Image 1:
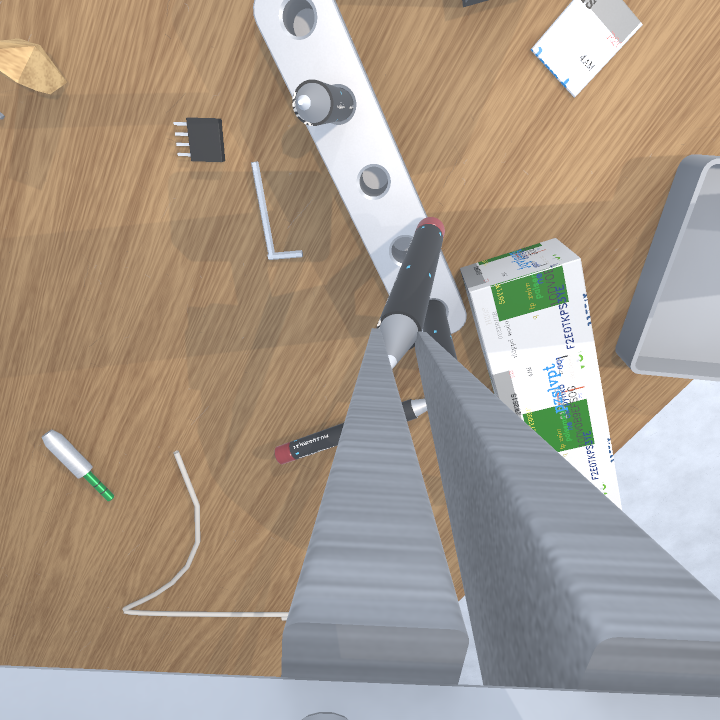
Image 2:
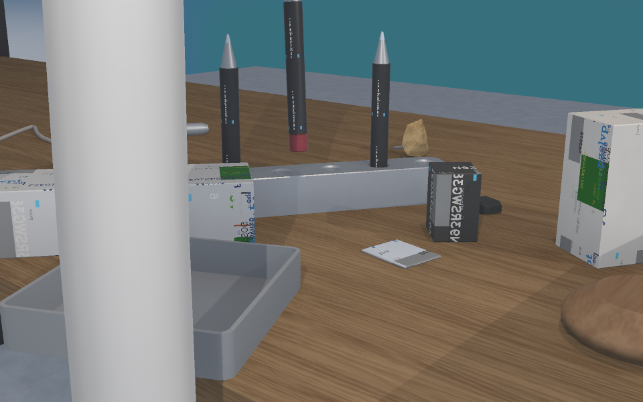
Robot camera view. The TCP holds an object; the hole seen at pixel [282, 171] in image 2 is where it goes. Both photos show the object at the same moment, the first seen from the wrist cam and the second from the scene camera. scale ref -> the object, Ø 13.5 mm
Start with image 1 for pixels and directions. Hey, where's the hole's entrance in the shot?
(405, 251)
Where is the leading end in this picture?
(430, 230)
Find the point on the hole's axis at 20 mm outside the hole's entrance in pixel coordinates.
(405, 261)
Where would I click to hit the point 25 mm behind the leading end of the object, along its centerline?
(425, 246)
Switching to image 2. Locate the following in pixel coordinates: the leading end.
(298, 151)
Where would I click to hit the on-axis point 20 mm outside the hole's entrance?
(282, 145)
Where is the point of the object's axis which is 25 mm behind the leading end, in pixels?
(297, 116)
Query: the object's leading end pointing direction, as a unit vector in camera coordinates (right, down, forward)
[0.03, 0.99, 0.13]
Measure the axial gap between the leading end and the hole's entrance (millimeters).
18
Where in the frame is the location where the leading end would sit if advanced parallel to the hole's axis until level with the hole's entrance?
(298, 175)
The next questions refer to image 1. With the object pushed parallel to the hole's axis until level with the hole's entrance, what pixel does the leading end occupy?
(428, 222)
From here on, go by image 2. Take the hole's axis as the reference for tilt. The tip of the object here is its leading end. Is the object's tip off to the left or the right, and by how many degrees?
The right, 1.9°
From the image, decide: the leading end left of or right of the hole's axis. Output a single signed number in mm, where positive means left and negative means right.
-12
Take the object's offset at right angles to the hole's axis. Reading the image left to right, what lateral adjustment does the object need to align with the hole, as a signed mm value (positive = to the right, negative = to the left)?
-12 mm
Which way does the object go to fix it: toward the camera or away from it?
Away from the camera, 14 mm.
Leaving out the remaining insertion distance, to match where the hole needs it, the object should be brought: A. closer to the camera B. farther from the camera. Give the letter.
B
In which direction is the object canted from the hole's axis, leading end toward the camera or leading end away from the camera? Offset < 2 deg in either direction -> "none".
toward
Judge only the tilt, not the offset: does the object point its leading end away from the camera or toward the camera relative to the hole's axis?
toward
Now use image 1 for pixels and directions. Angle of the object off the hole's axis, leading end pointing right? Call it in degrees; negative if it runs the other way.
+8.4
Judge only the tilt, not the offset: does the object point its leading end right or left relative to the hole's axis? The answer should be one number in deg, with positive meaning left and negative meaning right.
-8.4
